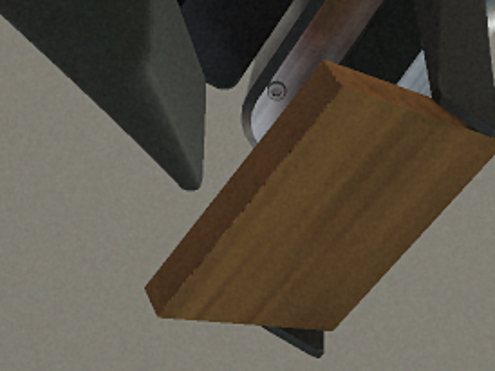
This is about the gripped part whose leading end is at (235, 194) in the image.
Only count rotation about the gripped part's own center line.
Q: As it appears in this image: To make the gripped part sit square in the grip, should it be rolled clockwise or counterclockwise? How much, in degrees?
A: counterclockwise, 4.4°
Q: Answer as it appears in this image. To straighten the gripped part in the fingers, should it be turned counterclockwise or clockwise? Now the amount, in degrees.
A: counterclockwise, 4.4°
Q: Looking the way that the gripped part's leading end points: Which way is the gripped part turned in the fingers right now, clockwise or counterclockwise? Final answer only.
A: counterclockwise
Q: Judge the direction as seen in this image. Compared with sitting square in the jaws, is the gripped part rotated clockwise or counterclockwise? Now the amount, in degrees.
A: clockwise, 4.4°
